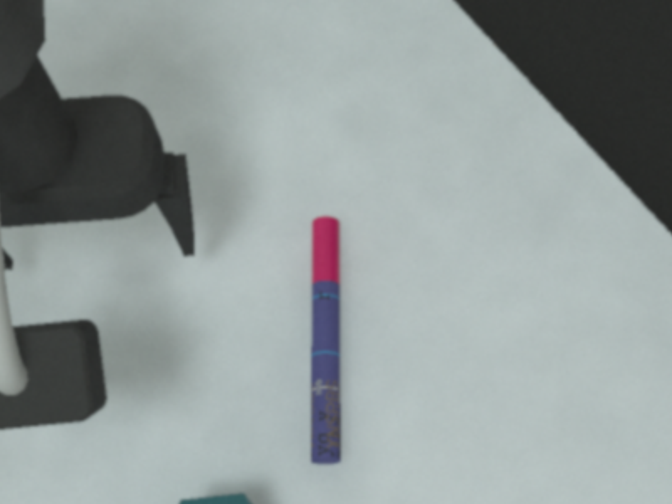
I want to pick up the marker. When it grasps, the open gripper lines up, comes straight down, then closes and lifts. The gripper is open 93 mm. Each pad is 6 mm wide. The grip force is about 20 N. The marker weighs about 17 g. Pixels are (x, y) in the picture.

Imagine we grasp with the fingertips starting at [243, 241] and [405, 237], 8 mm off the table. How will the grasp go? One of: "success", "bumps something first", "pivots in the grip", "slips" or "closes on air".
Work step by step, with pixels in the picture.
Way in: clear.
The fingers overlap it by 8 mm from their tips.
Width at the pads: 15 mm
Once gripped, the pads press on it head-on.
Weight: about 17 g
Center of mass: [325, 335], 59 mm horizontally from the middle of where it's gripped
The pads can hold that.
Answer: success
